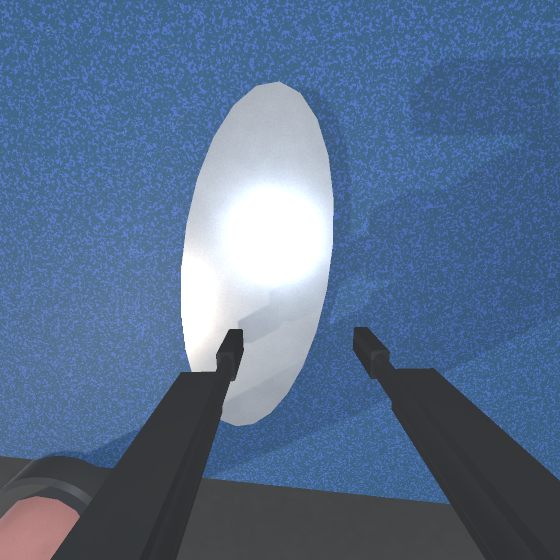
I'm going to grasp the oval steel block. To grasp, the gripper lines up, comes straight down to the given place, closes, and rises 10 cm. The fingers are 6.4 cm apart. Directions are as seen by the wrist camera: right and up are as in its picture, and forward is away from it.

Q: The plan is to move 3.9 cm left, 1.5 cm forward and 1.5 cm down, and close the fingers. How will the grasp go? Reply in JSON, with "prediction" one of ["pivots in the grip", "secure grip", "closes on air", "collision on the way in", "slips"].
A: {"prediction": "collision on the way in"}

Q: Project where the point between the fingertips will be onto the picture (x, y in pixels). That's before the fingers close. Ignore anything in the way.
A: (236, 356)
